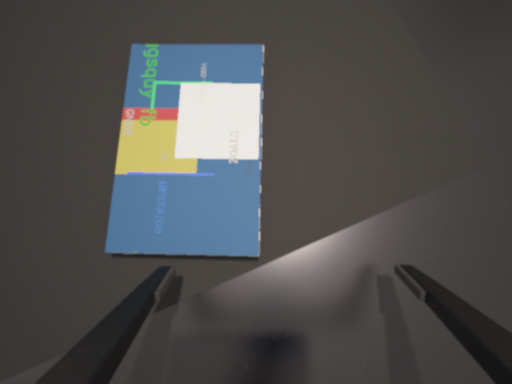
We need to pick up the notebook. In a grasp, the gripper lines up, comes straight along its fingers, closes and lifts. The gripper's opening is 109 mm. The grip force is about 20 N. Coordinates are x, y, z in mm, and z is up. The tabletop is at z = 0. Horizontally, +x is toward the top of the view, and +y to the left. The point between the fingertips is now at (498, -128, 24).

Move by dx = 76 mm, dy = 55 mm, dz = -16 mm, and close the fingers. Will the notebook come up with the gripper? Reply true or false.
true
